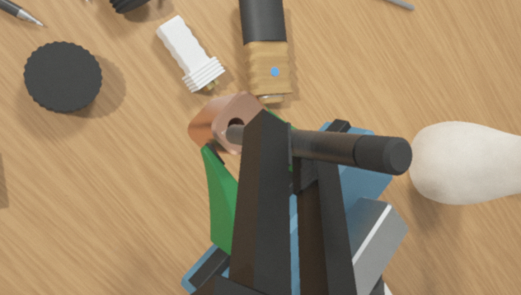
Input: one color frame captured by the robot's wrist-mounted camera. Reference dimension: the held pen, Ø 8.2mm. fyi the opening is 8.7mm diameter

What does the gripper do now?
Tilt the held pen's tail end 3 degrees up in the image, pivoting on its leading end. Shift the held pen 2.4 mm up in the image and 8.5 mm away from the camera. Then push it straight in.
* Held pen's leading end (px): (222, 132)
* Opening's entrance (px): (236, 126)
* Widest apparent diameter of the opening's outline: 19 px
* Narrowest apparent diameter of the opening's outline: 17 px
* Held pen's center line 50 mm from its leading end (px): (270, 139)
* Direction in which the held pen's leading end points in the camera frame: [-0.45, -0.03, 0.89]
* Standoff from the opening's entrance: 3.9 mm
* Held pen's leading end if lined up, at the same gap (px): (239, 126)
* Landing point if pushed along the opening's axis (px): (219, 132)
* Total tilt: 4 degrees
